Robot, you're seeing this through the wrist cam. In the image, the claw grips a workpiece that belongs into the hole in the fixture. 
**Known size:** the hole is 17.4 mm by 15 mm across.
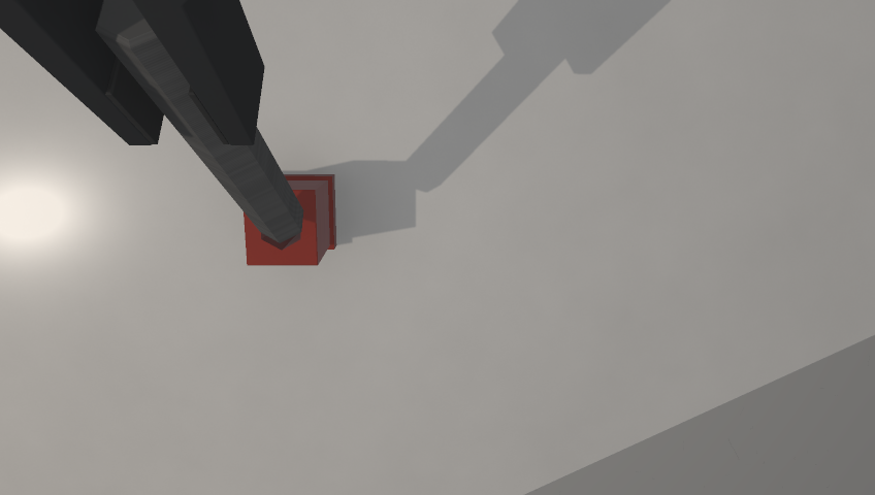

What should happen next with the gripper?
Swing the workpiece's rear end 3 degrees right and 33 degrees down in the image, pivoting on its tip. Move the workpiece 3.7 mm left and 4.4 mm down in the image. Then guide it straight in.

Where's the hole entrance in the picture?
[280, 228]

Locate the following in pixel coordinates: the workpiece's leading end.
[282, 222]

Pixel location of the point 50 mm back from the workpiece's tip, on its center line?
[234, 150]

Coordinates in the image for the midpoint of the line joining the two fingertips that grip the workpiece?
[198, 104]

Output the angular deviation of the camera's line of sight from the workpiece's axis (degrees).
28 degrees

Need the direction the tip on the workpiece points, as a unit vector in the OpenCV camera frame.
[0.00, 0.35, 0.94]

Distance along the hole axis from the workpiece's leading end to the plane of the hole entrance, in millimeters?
11.9 mm

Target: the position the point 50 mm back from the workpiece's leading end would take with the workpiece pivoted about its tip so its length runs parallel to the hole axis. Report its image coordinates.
[244, 253]

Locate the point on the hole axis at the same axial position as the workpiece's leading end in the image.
[273, 234]

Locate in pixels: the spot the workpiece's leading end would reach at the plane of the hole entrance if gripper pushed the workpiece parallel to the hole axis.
[289, 216]
